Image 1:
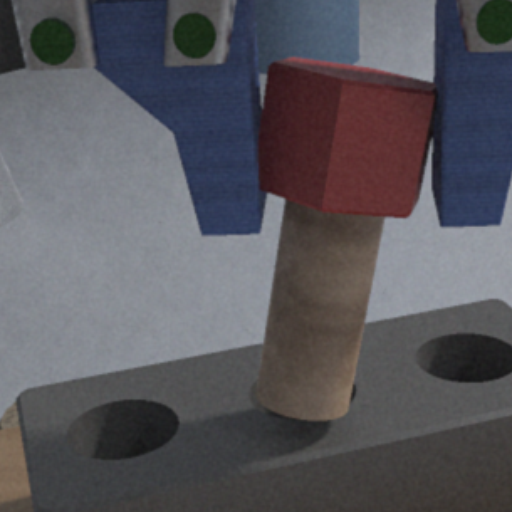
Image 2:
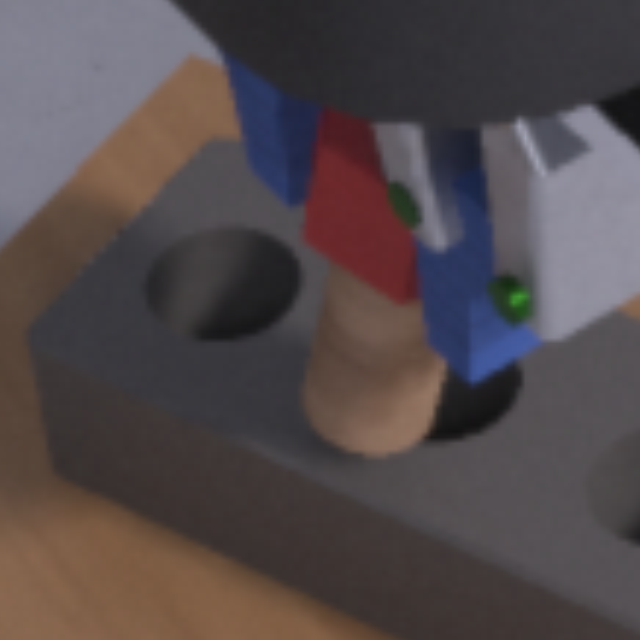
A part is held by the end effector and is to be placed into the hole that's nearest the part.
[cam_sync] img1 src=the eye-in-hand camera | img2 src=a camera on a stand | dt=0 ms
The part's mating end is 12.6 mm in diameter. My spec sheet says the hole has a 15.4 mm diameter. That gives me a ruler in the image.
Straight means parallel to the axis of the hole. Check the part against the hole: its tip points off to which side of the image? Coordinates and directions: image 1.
Left

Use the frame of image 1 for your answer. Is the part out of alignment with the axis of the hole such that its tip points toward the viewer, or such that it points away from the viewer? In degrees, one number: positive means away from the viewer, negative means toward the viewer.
-8

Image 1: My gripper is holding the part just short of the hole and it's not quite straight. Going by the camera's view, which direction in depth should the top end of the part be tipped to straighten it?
Toward the camera

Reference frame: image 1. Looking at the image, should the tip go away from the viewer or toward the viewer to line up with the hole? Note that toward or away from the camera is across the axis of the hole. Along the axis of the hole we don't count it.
away

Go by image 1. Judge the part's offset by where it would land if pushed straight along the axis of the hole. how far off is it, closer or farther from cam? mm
closer, 8 mm
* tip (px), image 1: [302, 400]
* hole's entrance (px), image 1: [302, 391]
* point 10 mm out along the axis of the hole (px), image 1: [298, 328]
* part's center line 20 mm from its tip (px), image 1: [327, 255]
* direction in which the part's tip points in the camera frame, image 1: [-0.15, 0.90, 0.41]
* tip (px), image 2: [368, 401]
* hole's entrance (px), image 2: [441, 383]
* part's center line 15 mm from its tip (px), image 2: [391, 302]
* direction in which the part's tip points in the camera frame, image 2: [-0.19, 0.56, 0.80]
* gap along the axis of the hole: 4 mm
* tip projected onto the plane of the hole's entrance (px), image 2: [371, 426]
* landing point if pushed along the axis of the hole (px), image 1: [303, 422]
